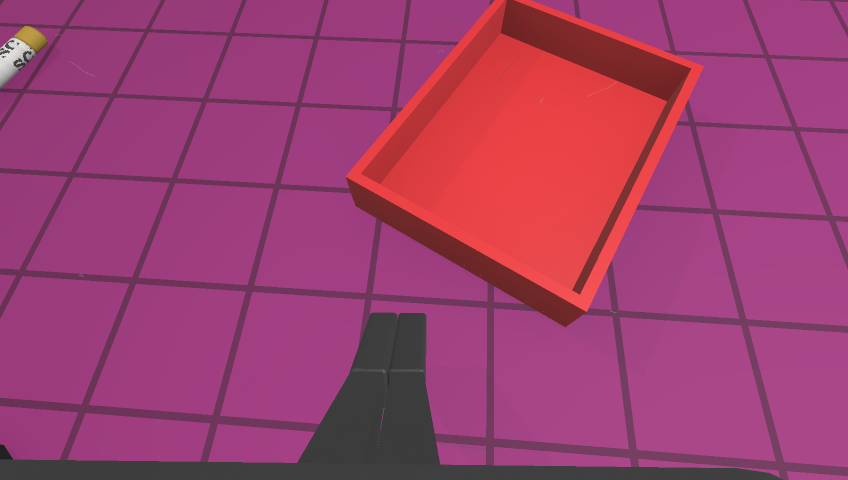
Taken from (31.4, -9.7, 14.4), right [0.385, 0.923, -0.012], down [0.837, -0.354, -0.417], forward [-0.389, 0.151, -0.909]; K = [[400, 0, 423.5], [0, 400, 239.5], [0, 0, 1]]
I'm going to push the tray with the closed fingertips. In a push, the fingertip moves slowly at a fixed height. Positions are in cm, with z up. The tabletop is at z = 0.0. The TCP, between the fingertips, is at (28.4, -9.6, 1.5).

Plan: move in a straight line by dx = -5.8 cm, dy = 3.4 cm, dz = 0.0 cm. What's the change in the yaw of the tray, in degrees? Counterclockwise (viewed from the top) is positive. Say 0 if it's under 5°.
-17
